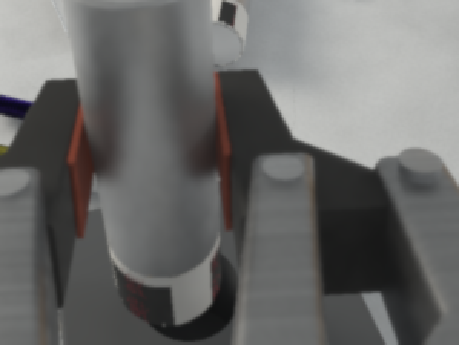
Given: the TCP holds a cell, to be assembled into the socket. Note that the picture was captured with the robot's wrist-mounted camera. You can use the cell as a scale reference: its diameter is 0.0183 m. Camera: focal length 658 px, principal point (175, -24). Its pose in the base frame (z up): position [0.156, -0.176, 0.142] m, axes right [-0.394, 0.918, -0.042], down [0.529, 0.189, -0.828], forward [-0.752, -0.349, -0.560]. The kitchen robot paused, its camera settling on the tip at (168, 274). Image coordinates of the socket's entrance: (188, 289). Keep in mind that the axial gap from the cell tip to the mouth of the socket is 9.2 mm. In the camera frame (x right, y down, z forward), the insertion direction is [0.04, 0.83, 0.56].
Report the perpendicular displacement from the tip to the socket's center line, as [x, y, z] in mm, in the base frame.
[-3.7, 2.0, 0.0]

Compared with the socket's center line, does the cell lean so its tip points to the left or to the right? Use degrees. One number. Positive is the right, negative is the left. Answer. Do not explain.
1

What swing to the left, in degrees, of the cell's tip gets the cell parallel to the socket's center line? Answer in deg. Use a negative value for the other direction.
1

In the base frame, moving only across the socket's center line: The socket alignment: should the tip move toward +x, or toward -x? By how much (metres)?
0.004 m -x

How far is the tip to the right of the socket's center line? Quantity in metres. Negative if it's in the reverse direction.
-0.003

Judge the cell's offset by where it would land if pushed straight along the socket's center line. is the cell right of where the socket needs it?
no

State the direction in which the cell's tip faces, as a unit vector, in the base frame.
[-0.01, 0.01, -1.00]

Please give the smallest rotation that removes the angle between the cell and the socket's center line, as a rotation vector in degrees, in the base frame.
[-1, 0, 0]

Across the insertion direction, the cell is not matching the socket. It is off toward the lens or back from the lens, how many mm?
Toward the lens, 2 mm.

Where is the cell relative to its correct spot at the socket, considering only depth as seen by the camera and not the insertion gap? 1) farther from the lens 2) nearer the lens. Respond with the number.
2

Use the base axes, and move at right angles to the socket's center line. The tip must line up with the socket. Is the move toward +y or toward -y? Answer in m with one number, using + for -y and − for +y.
-0.002

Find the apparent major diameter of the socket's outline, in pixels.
103

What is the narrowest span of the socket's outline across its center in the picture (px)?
98

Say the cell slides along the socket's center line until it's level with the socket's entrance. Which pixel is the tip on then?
(170, 303)
